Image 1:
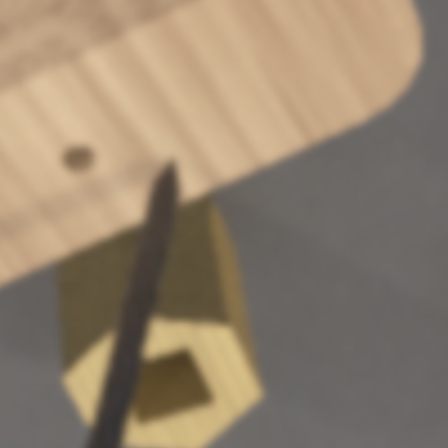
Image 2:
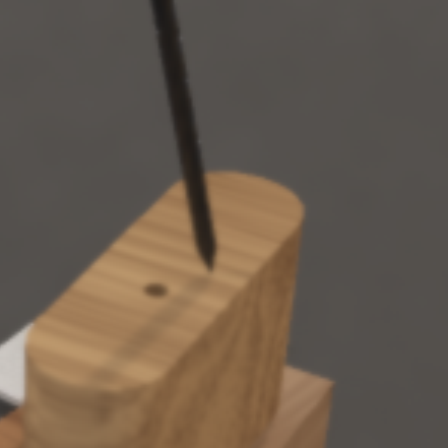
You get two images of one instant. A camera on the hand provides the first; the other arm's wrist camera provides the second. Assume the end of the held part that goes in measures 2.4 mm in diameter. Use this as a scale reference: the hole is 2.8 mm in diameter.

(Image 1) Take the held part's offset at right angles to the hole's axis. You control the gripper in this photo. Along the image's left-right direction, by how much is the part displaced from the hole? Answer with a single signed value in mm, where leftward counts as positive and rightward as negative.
-7.3 mm
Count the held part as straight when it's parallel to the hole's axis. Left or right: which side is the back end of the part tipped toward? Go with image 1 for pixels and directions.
Left
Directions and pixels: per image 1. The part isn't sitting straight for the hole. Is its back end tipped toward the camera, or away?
Toward
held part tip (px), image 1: (173, 159)
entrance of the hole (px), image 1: (79, 158)
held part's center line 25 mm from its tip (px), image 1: (118, 387)
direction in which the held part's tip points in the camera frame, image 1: [0.24, -0.50, 0.83]
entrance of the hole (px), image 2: (156, 290)
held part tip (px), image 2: (210, 271)
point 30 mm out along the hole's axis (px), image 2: (173, 51)
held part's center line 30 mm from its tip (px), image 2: (172, 56)
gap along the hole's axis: 0.2 mm
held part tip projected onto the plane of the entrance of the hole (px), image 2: (210, 272)
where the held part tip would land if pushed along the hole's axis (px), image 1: (173, 157)
